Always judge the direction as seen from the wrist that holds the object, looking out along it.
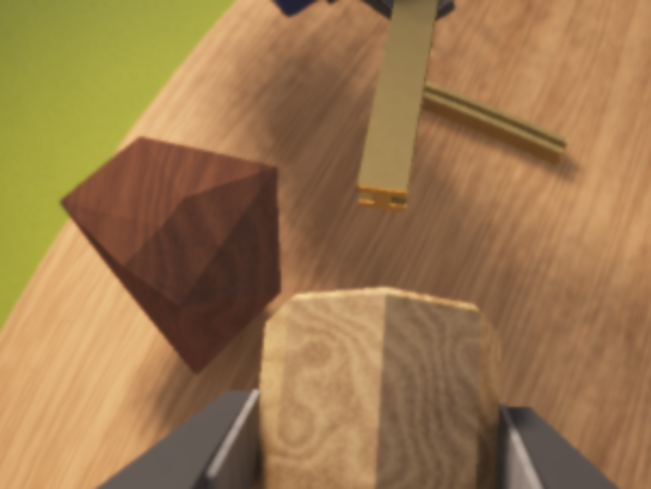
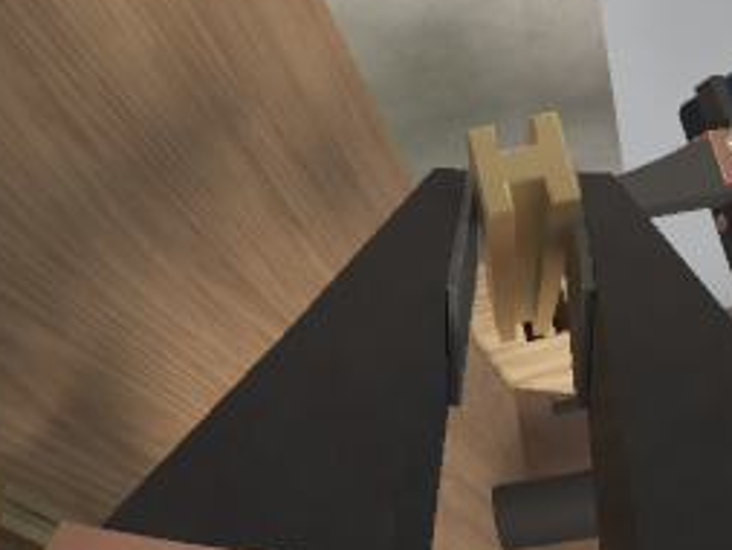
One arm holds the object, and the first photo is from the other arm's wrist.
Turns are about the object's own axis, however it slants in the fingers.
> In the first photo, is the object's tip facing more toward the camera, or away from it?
Toward

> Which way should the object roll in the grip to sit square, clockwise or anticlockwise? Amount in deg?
15° clockwise

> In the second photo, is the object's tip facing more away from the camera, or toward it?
Away
